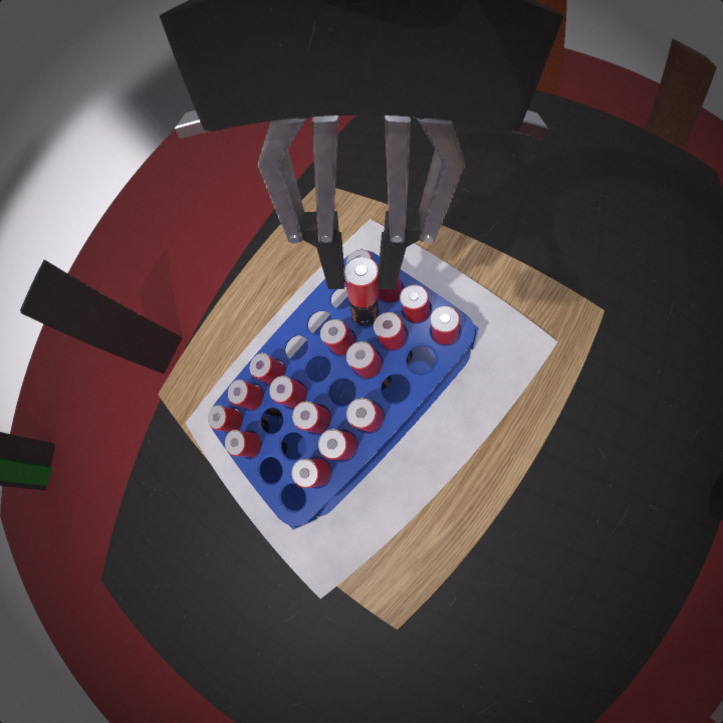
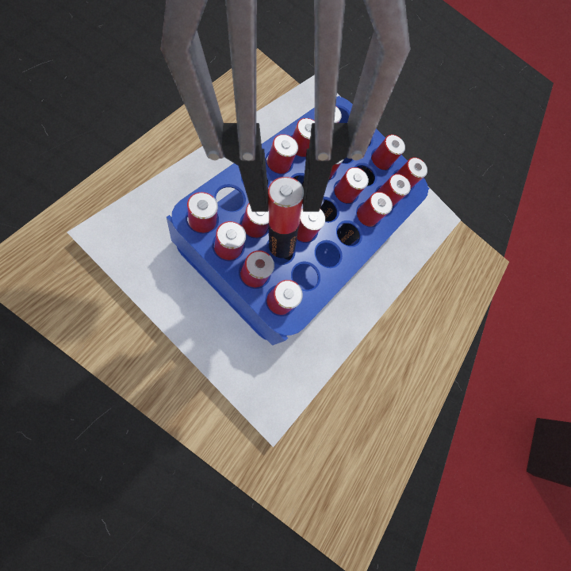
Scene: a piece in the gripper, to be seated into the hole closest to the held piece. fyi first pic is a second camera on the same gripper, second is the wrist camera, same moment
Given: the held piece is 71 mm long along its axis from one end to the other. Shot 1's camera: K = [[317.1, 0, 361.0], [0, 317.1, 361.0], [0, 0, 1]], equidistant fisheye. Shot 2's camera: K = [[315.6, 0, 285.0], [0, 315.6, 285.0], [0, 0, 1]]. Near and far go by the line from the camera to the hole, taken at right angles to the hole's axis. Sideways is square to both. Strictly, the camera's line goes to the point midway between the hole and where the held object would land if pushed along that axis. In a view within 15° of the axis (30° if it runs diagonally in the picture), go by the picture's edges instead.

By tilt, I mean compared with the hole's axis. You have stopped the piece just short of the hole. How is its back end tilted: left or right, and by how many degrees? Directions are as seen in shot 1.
Right, 9°

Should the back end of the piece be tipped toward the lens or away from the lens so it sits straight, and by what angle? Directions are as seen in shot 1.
Away from the lens, 9°

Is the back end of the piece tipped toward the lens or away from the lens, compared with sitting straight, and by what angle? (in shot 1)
Toward the lens, 9°
